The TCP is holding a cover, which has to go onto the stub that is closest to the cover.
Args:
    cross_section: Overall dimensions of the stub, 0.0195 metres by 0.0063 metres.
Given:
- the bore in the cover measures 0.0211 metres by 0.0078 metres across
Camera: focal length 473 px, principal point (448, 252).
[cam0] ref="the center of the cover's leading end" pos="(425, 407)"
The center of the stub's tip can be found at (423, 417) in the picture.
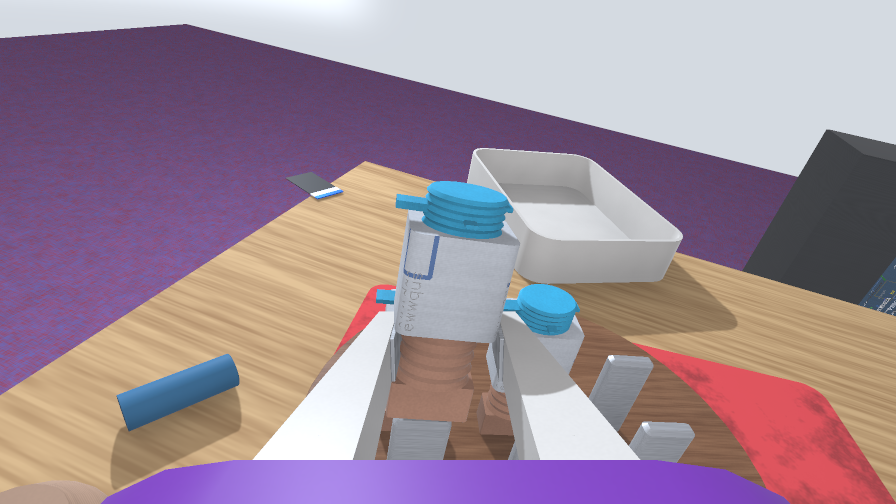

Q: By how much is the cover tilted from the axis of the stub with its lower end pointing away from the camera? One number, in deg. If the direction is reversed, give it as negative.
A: -10

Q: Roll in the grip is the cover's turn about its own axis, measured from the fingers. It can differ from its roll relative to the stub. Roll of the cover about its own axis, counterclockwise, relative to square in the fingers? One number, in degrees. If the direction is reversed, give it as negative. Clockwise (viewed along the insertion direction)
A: +6

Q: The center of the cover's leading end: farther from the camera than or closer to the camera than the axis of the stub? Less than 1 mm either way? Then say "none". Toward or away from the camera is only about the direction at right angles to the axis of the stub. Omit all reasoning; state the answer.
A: none

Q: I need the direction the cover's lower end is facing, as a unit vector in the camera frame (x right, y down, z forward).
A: [-0.18, 0.91, 0.37]

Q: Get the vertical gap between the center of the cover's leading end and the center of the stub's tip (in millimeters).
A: 5.6 mm

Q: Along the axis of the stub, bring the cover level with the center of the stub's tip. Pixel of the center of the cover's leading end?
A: (423, 418)

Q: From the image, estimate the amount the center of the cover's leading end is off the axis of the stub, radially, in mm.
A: 0.5 mm
